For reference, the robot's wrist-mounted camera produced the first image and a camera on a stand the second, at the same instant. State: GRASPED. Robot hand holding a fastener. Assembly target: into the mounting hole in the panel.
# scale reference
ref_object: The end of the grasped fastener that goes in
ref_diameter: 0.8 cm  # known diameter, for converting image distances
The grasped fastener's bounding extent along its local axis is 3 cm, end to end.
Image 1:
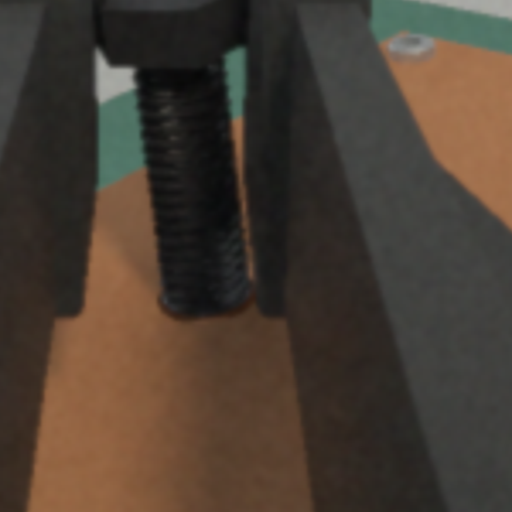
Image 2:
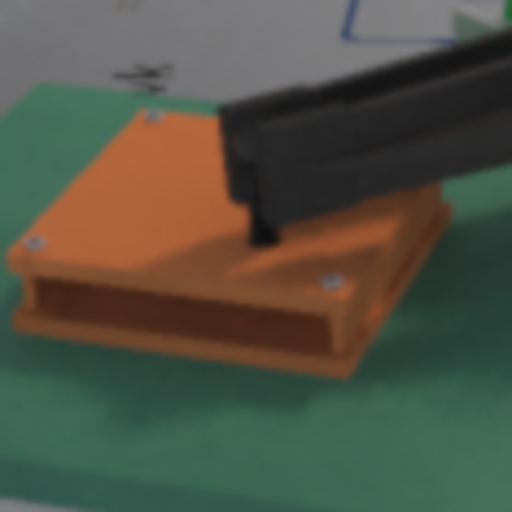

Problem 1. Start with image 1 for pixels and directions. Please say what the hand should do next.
It's lined up and straight, so guide it straight in.
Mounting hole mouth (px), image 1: (207, 296)
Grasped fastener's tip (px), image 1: (207, 295)
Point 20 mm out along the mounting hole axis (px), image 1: (181, 84)
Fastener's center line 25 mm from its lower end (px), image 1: (174, 26)
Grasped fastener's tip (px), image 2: (264, 241)
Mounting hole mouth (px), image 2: (264, 241)
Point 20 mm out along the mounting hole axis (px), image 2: (261, 167)
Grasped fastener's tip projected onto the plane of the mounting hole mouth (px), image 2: (264, 241)
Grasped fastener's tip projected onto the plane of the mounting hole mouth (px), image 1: (207, 296)
